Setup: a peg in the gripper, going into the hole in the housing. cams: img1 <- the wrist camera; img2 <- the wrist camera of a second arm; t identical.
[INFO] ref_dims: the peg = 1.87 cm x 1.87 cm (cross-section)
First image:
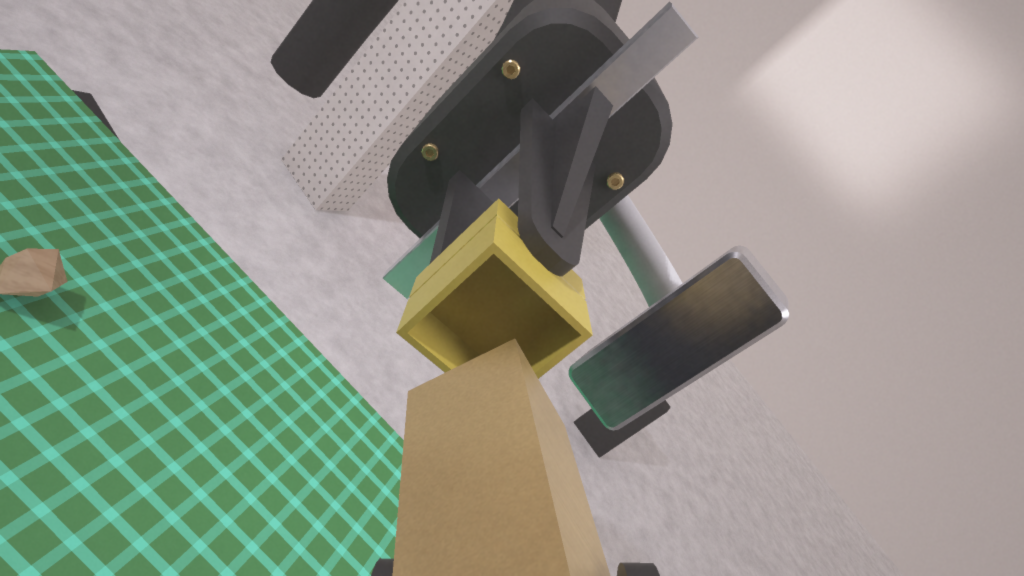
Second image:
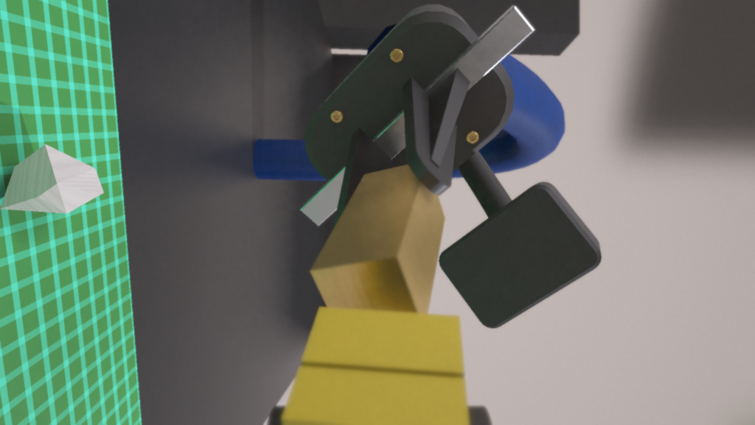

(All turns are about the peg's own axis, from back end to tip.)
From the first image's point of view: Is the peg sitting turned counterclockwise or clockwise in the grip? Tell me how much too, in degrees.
27 deg counterclockwise

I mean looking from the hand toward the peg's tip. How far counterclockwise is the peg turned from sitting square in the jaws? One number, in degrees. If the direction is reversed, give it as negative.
27

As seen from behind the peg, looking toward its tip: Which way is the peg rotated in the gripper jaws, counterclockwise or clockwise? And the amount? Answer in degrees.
27 deg counterclockwise

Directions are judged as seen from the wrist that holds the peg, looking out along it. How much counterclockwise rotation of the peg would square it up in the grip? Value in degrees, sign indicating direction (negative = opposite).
-27
